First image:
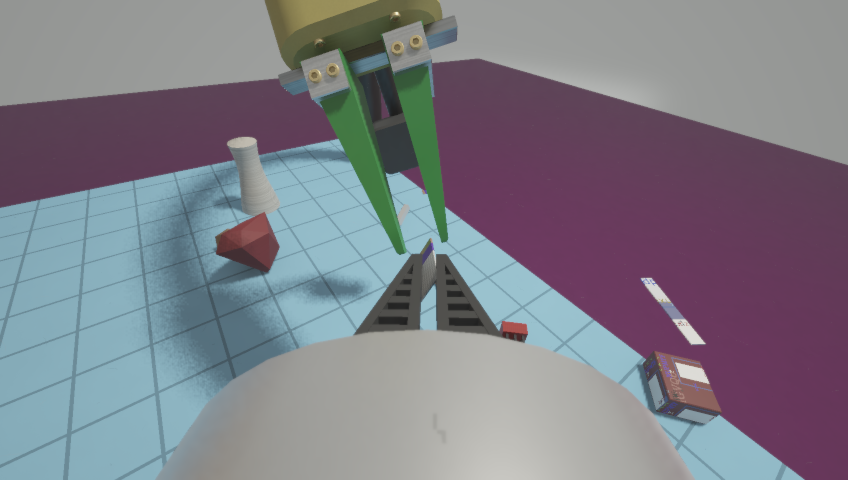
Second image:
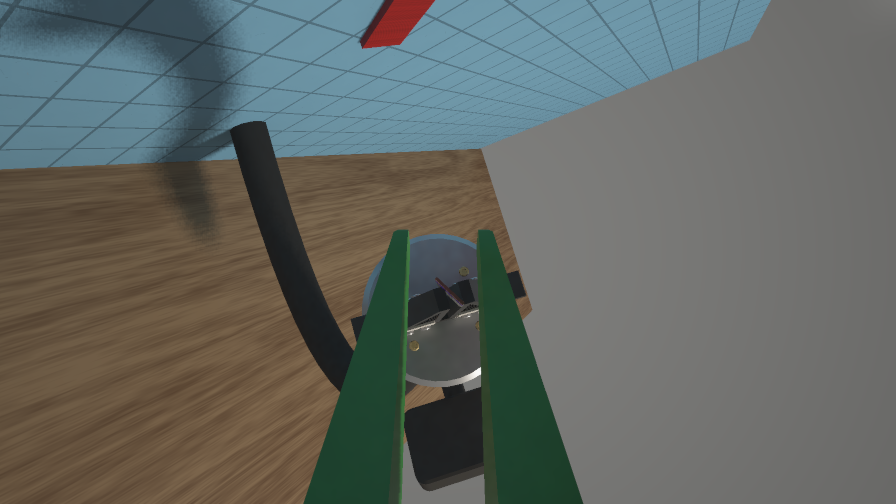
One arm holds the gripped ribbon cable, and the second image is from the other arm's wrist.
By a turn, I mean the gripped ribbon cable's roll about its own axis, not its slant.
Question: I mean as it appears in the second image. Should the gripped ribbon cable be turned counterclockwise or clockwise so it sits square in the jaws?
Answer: clockwise
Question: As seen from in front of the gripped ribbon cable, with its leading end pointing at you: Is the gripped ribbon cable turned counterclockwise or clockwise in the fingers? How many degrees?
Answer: counterclockwise, 30 degrees
